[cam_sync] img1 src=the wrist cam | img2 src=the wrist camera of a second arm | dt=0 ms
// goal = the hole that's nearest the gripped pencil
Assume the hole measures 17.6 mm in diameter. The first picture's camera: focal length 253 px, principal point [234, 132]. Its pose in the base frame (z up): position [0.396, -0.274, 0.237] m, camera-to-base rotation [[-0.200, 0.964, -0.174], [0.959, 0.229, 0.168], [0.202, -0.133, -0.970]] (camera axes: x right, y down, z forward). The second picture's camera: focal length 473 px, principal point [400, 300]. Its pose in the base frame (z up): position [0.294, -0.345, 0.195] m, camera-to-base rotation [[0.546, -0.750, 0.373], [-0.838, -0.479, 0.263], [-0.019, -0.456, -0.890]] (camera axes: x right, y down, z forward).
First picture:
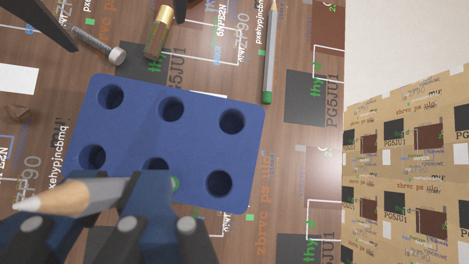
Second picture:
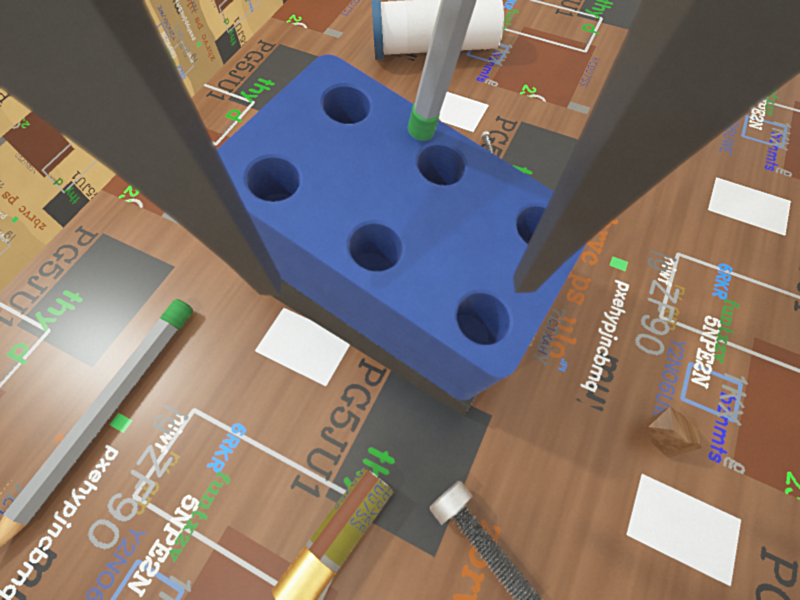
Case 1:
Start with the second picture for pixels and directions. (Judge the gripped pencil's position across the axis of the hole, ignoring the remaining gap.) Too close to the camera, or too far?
Too far.

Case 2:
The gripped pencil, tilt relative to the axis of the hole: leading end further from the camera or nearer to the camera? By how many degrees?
0°

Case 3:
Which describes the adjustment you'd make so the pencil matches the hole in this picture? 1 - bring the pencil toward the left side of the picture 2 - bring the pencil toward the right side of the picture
2

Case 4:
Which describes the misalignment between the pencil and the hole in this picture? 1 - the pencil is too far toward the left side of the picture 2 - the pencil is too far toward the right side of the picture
1

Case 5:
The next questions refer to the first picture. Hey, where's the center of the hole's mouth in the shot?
[154, 170]

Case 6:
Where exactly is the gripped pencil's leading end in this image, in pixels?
[171, 183]

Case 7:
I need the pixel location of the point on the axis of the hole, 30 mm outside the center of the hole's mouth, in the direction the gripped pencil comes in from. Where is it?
[137, 169]

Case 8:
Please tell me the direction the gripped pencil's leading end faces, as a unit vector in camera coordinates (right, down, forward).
[0.00, 0.17, 0.99]

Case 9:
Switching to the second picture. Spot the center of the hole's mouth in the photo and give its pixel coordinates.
[441, 163]

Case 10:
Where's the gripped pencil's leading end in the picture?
[420, 131]

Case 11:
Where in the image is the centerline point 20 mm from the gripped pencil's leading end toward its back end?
[432, 88]

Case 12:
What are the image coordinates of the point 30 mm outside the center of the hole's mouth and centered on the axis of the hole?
[463, 100]

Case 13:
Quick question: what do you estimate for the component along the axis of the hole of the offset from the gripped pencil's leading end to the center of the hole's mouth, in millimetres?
1.7

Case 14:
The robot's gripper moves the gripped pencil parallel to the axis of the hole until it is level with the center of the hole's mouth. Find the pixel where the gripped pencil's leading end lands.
[419, 134]

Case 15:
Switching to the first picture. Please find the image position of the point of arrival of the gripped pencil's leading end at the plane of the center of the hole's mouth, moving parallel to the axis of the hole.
[172, 183]

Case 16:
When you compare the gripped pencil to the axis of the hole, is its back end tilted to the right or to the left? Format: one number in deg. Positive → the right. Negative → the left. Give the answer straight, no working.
-1

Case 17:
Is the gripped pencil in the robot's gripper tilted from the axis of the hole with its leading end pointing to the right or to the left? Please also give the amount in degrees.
1° right
